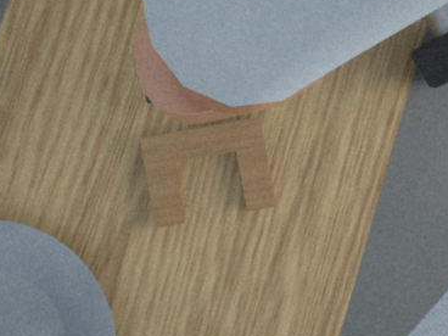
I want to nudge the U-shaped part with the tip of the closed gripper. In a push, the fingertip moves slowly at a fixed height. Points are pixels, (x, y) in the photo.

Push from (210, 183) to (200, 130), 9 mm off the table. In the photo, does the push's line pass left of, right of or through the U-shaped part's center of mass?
Through it

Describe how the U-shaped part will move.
It slides along with almost no turn.
